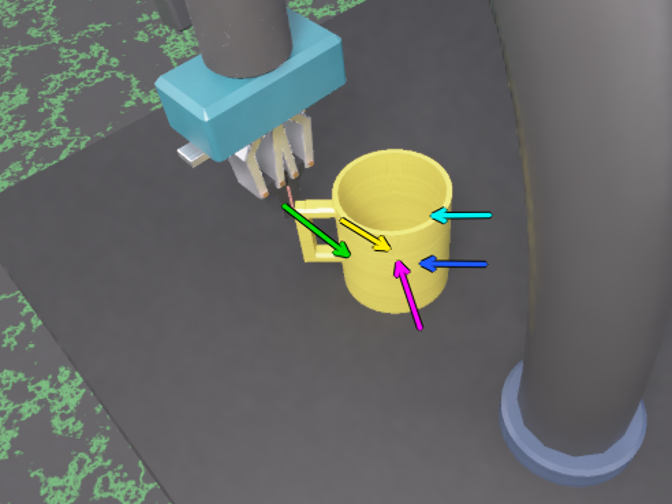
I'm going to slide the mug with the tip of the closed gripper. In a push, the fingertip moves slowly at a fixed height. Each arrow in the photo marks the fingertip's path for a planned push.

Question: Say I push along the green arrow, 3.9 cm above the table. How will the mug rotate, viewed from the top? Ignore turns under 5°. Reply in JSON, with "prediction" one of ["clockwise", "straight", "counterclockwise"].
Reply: {"prediction": "counterclockwise"}
